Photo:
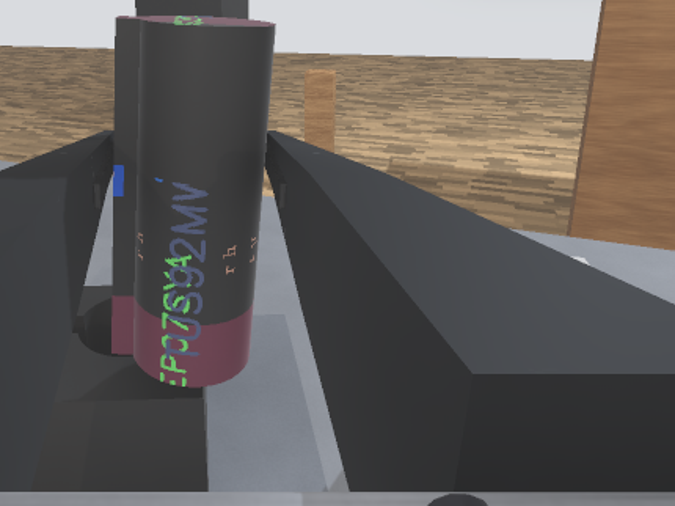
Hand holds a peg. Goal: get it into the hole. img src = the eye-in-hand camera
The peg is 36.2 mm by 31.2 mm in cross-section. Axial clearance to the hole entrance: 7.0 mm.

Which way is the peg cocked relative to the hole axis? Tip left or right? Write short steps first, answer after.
Tip at (190, 347)
50 mm back along its center line: (199, 168)
If it were straight, that would be at (181, 170)
The difference has a component of 19.3 px right
At about 4.1 px/mm, that's 19.3 / 4.1 = 4.7 mm
Its upper end leans asin(4.7 / 50) = 5° that way, so its tip points left
Answer: Left
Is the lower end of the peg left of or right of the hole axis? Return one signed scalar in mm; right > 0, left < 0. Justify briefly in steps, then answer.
Tip at (190, 347), hole at (130, 322)
Gap along the axis ≈ 7.0 mm
Pushed straight in, it lands at (192, 369)
Its miss has a component of 57.9 px right
Scale that way ≈ 3.48 px/mm
Offset = 57.9 / 3.48 = 16.6 mm
Answer: 16.6
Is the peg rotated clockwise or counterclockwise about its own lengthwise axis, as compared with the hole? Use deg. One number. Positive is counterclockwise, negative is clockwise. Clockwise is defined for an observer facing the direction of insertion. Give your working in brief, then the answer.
Across its tip, its midline runs from (122, 344) to (258, 349)
Matched to the hole, that would run from (122, 343) to (258, 350)
So it's rolled about 1° counterclockwise
Answer: 1
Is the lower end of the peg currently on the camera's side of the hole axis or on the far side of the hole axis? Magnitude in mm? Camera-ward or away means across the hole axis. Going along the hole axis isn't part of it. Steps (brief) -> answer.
Tip at (190, 347), hole at (130, 322)
Gap along the axis ≈ 7.0 mm
Pushed straight in, it lands at (192, 369)
Its miss has a component of 52.6 px towards the camera
Scale that way ≈ 2.21 px/mm
Offset = 52.6 / 2.21 = 23.8 mm
Answer: Camera's side, 23.8 mm
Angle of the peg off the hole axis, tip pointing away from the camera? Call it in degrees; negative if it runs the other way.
-1
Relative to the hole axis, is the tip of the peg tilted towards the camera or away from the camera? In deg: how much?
Towards, 1 degree
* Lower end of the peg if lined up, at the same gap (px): (128, 302)
